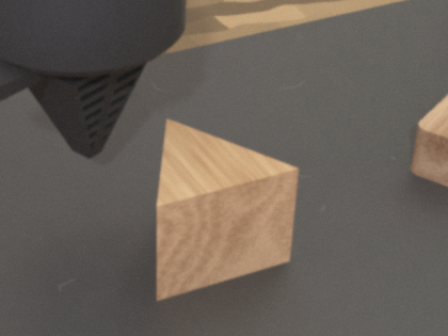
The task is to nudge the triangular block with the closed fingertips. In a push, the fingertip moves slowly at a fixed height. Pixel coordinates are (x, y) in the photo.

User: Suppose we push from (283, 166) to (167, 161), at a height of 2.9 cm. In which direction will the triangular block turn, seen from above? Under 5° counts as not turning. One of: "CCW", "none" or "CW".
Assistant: CCW

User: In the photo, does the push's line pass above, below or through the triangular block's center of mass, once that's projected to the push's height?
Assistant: Above it

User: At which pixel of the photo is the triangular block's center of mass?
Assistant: (205, 210)
